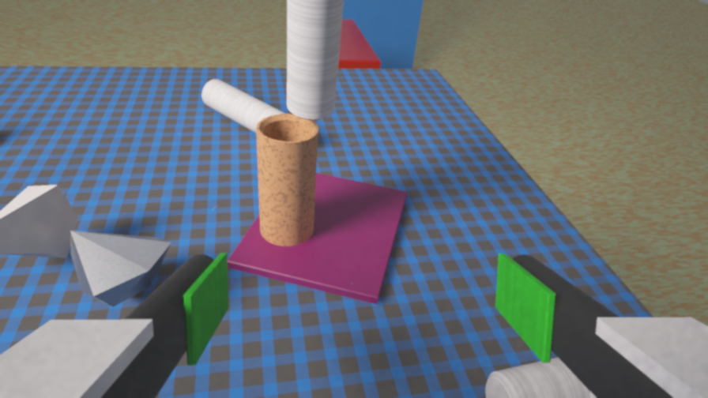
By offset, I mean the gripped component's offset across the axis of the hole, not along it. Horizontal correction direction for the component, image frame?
left
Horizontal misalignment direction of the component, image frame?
right
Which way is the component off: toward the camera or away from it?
Away from the camera, 6.0 mm.
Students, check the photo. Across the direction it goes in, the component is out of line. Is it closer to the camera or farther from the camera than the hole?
Farther
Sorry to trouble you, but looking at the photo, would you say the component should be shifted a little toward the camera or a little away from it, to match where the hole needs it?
toward
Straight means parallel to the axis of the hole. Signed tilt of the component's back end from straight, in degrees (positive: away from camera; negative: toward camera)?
-8.0°
